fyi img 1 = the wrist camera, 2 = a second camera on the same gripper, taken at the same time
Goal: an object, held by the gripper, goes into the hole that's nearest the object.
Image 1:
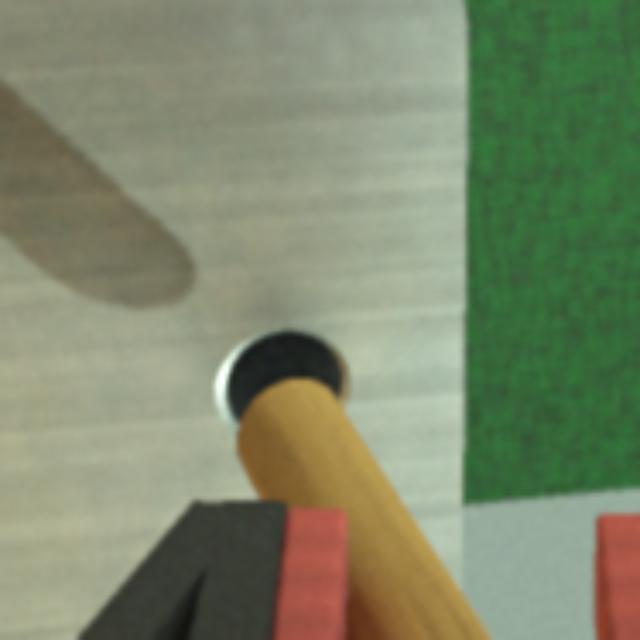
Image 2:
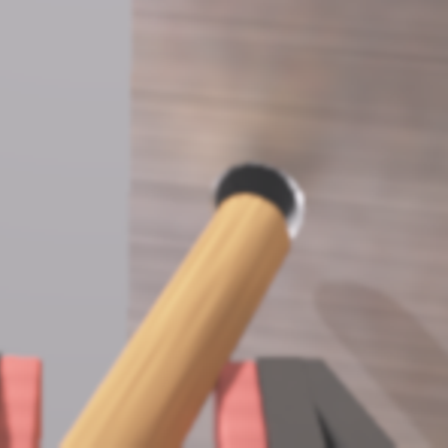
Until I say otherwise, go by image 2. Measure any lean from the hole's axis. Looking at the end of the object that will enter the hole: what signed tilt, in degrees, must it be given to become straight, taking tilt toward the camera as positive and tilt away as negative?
-2°
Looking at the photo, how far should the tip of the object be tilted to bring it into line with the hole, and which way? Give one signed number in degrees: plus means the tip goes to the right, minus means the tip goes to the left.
-13°
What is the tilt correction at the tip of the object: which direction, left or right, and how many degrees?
Left, 13°
